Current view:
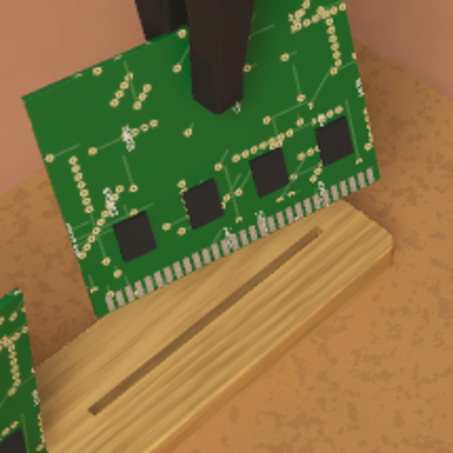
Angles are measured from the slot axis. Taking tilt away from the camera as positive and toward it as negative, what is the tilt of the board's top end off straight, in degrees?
+8.8°

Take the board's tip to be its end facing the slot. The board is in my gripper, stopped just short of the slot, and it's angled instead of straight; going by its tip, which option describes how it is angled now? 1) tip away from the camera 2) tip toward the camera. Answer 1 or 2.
2

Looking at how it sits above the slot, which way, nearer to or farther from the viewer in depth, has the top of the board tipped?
Away from the viewer

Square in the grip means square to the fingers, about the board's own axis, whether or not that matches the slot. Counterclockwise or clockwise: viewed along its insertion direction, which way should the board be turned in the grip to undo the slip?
It should be turned counterclockwise in the grip.

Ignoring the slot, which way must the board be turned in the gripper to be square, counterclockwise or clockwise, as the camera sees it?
It must be turned counterclockwise in the gripper.

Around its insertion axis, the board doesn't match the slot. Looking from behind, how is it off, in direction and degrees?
Clockwise by 18.2°

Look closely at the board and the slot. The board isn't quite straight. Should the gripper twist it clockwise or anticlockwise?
anticlockwise

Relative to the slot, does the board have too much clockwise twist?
Yes.

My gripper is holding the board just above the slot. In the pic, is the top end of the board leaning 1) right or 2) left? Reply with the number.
2

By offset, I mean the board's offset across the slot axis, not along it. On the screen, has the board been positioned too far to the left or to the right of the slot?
It has been positioned too far to the right.

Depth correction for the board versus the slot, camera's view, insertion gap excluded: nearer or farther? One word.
nearer
